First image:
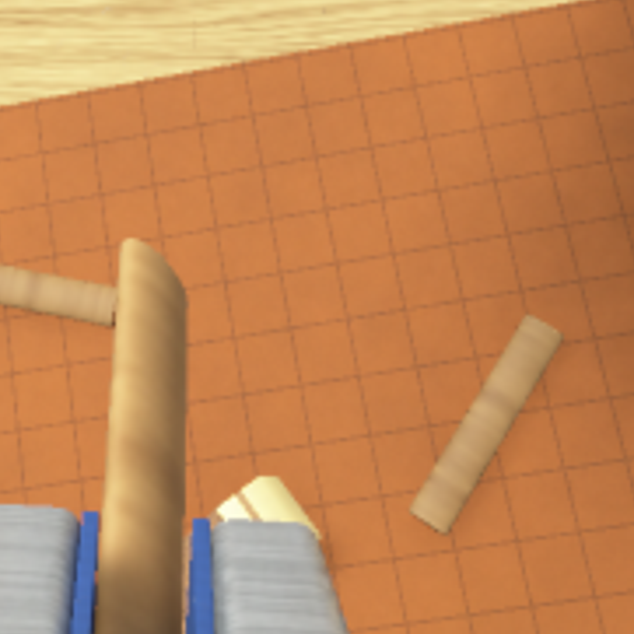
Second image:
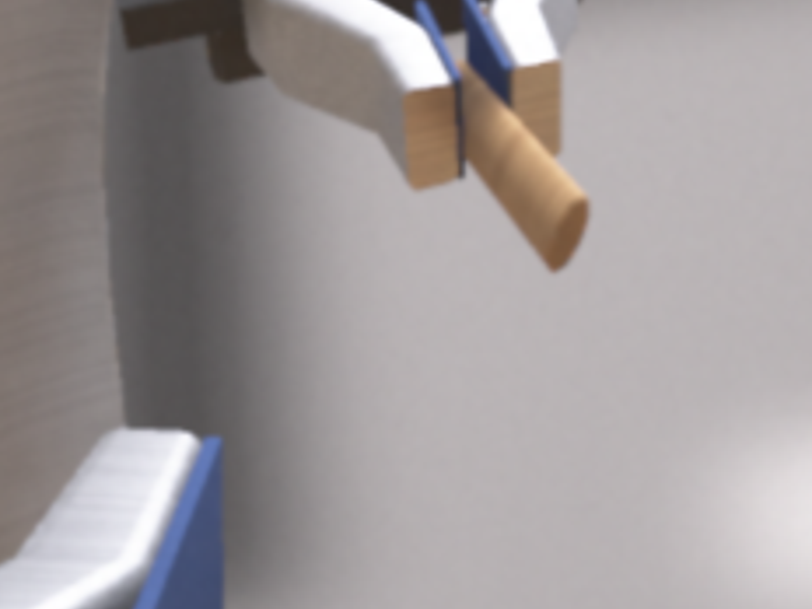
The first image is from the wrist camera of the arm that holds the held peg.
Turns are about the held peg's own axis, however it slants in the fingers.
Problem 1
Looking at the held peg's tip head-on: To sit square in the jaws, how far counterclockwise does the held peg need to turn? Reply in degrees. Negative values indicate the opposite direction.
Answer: 30

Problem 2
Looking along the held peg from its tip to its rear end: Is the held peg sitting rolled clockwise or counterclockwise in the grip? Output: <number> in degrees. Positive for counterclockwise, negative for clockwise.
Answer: -30

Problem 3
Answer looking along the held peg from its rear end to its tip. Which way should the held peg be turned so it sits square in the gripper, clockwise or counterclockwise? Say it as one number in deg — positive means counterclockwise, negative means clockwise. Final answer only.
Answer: -30

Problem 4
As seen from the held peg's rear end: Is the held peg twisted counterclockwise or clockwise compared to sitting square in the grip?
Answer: counterclockwise

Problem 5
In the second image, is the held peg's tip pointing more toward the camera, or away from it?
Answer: toward
